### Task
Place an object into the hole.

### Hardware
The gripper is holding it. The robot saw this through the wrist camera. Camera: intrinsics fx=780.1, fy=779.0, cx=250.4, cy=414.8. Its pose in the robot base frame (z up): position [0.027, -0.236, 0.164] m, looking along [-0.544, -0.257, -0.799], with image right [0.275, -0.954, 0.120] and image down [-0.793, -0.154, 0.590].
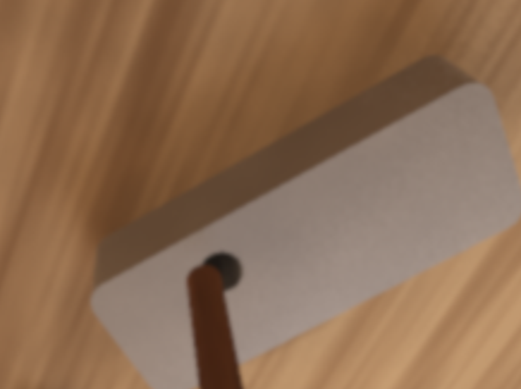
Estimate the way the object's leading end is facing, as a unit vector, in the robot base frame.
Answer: [0.00, 0.00, -1.00]
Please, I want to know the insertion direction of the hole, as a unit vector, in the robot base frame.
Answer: [0.00, 0.00, -1.00]
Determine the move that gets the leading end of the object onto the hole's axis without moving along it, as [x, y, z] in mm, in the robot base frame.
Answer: [-1.6, -4.6, 0.0]
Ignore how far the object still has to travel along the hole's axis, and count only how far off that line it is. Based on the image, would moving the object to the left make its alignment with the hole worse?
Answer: Yes
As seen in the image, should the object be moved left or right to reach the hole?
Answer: Right
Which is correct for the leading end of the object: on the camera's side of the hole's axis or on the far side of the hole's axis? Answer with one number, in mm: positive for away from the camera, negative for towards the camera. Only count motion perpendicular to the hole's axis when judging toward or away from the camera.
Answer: -3
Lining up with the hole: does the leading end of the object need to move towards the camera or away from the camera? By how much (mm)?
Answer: Away, 3 mm
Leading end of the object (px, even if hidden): (203, 278)
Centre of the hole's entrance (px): (221, 272)
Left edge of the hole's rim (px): (199, 276)
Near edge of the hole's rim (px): (217, 252)
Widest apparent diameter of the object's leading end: 26 px
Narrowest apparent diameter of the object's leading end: 23 px
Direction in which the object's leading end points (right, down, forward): [-0.12, -0.59, 0.80]
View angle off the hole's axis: 26°
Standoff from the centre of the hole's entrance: 8 mm
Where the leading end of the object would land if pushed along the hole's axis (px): (200, 260)
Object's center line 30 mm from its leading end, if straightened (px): (217, 364)
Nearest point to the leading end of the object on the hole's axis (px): (224, 291)
